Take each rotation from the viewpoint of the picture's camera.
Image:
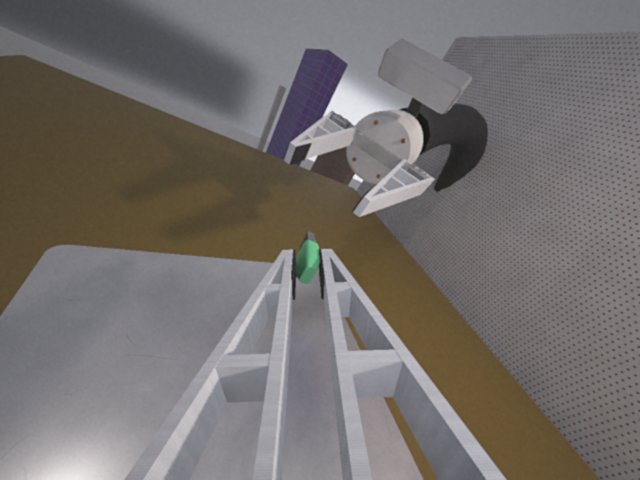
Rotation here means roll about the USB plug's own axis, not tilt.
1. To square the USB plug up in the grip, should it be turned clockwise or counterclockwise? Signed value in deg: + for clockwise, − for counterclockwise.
-27.6
